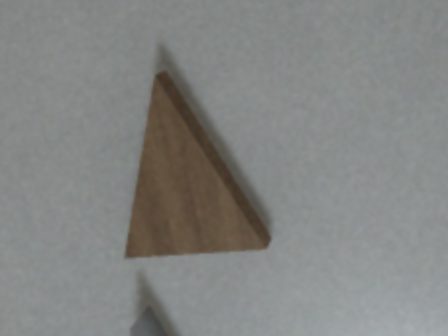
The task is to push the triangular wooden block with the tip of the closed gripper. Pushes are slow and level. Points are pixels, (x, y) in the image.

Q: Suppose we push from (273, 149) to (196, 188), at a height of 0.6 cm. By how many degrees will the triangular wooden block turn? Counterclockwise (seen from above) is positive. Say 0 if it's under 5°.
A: 0
